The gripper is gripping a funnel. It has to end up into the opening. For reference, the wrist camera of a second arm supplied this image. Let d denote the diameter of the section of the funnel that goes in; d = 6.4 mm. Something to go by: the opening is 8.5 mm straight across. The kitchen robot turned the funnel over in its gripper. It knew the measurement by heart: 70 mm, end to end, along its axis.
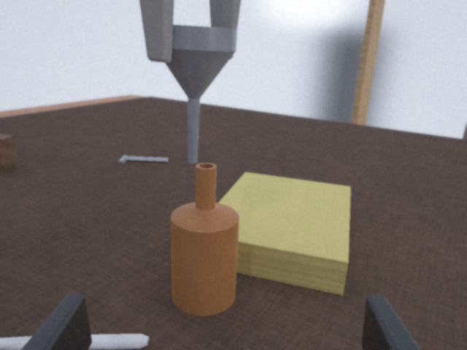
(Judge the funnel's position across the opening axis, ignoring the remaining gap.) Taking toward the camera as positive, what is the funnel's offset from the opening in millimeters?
10 mm

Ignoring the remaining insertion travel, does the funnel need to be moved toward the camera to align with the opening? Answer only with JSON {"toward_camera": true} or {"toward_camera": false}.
{"toward_camera": false}

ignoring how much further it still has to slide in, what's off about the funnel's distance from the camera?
it's too close

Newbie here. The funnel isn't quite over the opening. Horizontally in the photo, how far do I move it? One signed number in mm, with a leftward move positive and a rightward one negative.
-8 mm

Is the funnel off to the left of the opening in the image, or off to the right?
It's off to the left.

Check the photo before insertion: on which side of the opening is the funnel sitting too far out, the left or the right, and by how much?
The left, 8 mm
